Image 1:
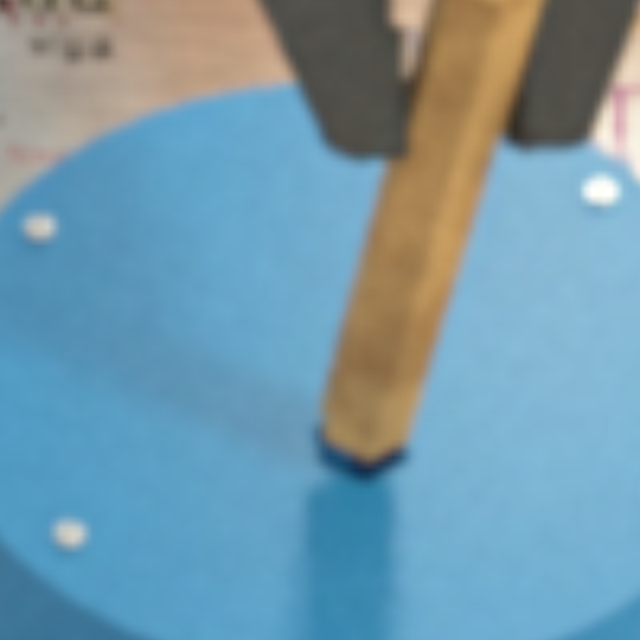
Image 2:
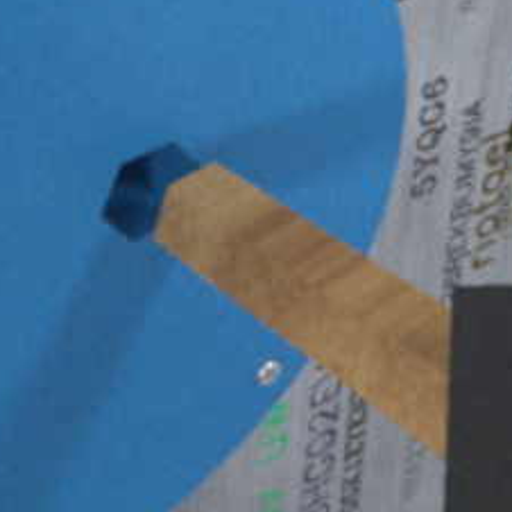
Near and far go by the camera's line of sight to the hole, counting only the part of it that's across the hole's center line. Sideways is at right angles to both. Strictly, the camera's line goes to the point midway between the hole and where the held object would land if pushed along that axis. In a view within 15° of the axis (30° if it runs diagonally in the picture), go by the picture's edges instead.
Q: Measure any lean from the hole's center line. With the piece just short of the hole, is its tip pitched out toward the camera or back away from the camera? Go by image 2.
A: Back away from the camera

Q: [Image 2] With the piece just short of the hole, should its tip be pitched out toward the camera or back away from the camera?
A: Out toward the camera

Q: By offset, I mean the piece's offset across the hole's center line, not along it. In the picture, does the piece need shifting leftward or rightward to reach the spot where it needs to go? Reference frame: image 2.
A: It needs shifting leftward.

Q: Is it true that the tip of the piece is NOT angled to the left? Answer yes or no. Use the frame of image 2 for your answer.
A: no

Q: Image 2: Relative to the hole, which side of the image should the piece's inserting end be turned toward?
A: Right

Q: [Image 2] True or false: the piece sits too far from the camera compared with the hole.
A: True

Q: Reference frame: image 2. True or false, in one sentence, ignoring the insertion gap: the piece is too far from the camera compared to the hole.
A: True, it is too far from the camera.

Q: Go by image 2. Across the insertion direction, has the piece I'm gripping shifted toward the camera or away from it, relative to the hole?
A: It has shifted away from the camera.
